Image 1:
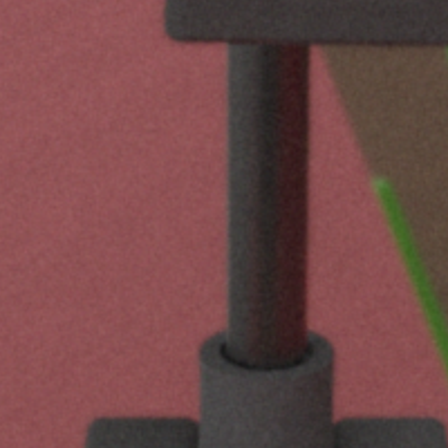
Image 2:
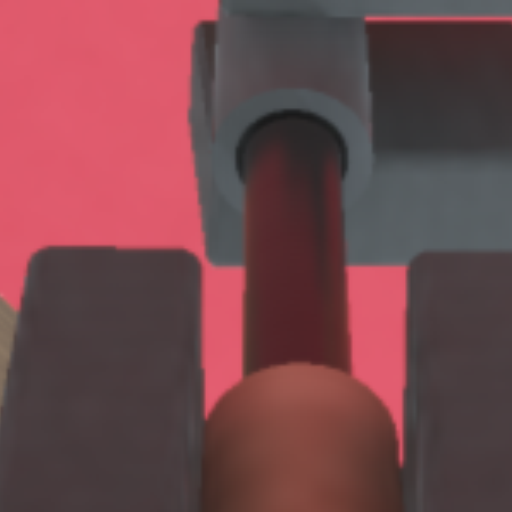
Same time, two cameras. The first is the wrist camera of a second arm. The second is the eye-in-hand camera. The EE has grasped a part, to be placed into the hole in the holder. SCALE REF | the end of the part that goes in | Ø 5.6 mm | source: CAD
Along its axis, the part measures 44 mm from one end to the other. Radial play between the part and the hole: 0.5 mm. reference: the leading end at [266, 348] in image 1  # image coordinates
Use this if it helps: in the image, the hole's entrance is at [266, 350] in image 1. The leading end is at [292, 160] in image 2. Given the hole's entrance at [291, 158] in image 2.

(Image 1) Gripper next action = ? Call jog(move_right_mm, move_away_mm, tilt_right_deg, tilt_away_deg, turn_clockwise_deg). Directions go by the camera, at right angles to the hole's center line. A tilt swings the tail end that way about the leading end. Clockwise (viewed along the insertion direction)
jog(0.0, 0.0, 0, 1, 0)
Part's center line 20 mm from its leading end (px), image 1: [268, 69]
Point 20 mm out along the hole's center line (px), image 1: [266, 71]
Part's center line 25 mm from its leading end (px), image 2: [299, 438]
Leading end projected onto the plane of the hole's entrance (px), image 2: [292, 158]
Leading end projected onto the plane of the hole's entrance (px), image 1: [266, 350]
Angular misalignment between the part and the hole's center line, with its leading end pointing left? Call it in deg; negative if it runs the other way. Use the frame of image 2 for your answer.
1
